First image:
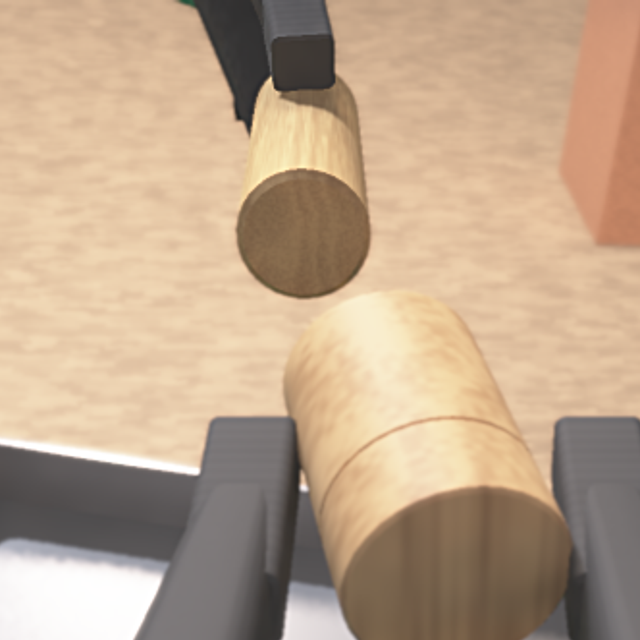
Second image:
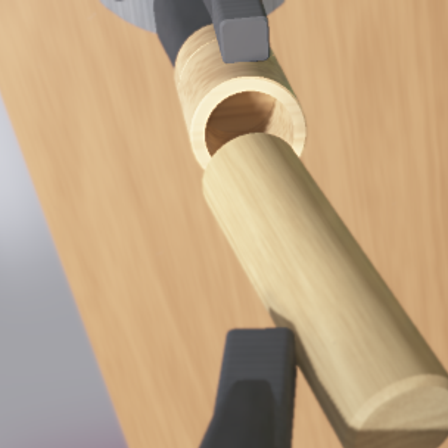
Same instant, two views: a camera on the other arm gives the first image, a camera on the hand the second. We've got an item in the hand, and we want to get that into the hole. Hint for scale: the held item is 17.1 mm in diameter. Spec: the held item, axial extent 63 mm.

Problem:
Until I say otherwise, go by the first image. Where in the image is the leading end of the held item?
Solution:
(303, 238)
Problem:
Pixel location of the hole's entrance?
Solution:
(381, 376)
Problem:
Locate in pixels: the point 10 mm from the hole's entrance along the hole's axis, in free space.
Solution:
(363, 330)
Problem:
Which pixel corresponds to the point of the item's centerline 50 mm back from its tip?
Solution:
(306, 135)
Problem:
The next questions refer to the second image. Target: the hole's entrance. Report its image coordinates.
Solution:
(249, 134)
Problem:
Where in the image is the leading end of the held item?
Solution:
(249, 174)
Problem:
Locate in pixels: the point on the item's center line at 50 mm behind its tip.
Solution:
(367, 364)
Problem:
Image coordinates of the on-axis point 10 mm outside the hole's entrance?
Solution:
(257, 155)
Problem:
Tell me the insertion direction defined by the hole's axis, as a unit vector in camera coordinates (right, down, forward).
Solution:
[-0.24, -0.56, 0.79]
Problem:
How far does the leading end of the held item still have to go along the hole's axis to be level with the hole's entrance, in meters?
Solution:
0.027 m
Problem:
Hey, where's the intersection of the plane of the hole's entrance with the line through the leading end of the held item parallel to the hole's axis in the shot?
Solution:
(228, 116)
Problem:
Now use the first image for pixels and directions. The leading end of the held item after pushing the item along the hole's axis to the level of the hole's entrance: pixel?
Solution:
(344, 354)
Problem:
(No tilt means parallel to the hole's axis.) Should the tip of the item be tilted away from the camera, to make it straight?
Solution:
Yes
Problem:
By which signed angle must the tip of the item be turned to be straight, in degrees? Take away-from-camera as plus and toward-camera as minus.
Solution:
+12°
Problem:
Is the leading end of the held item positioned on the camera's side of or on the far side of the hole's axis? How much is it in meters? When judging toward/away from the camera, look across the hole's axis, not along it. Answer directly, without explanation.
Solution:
Camera's side, 0.005 m
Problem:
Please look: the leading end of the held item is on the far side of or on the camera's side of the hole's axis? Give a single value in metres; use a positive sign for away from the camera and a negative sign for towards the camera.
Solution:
-0.005
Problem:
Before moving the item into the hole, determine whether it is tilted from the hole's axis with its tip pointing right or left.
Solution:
Left
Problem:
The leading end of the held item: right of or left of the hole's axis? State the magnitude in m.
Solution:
Left, 0.003 m
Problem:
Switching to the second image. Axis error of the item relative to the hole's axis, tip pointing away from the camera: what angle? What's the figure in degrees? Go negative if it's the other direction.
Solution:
-11
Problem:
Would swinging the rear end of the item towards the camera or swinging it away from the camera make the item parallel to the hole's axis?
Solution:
Towards
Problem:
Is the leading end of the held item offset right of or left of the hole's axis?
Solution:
Left
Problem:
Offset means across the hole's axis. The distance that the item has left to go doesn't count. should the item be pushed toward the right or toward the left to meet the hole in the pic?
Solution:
toward the right
